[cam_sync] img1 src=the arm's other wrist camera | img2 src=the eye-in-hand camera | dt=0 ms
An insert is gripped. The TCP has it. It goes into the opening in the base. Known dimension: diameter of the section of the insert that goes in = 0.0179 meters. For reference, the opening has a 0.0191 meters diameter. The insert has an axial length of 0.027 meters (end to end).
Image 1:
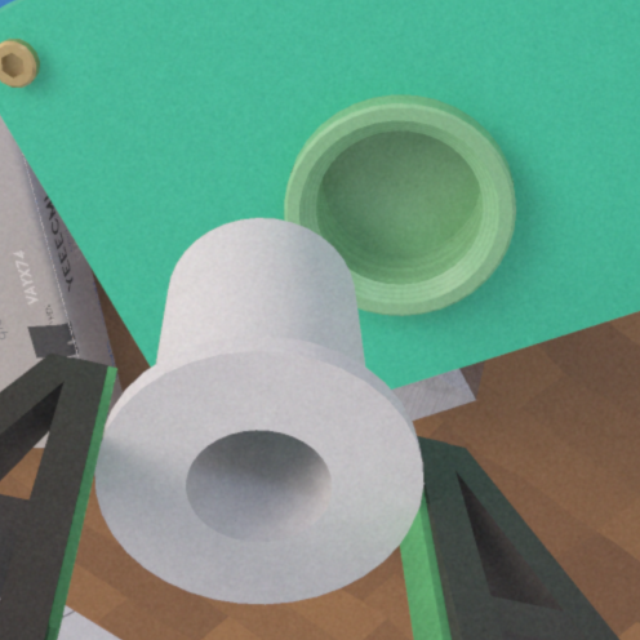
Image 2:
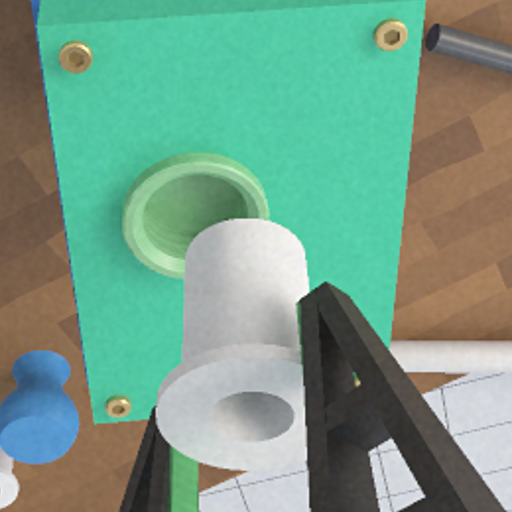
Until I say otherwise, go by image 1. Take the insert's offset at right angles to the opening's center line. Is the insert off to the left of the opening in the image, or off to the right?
It's off to the left.
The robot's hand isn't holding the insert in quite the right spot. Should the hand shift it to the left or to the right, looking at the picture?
It should shift it to the right.
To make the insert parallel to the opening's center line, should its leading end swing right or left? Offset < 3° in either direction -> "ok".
right
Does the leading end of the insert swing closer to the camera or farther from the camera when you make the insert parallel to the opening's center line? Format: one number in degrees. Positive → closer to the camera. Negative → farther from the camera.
-0.9
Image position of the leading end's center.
(261, 303)
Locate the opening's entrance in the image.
(398, 216)
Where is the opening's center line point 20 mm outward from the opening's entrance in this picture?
(390, 299)
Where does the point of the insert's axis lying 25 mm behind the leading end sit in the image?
(259, 471)
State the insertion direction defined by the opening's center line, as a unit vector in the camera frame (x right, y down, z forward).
[0.15, -0.50, 0.85]
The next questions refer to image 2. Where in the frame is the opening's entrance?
(196, 224)
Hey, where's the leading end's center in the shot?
(245, 261)
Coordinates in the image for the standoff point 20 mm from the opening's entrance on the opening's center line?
(206, 301)
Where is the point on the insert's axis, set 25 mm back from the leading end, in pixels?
(251, 404)
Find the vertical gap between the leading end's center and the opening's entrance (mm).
23.6 mm
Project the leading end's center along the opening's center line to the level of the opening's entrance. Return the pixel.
(227, 172)
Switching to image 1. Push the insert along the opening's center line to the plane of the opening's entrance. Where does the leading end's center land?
(292, 205)
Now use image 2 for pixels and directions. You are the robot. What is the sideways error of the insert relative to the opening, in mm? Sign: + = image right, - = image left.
+6.9 mm
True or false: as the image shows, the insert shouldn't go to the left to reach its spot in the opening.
False
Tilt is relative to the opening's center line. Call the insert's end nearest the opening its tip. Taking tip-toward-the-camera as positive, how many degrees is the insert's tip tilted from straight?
5.8 degrees
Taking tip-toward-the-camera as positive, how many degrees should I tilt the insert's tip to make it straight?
-5.8 degrees
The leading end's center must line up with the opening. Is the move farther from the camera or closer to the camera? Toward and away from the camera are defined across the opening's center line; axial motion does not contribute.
farther
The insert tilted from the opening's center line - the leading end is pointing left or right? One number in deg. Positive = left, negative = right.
-6.0
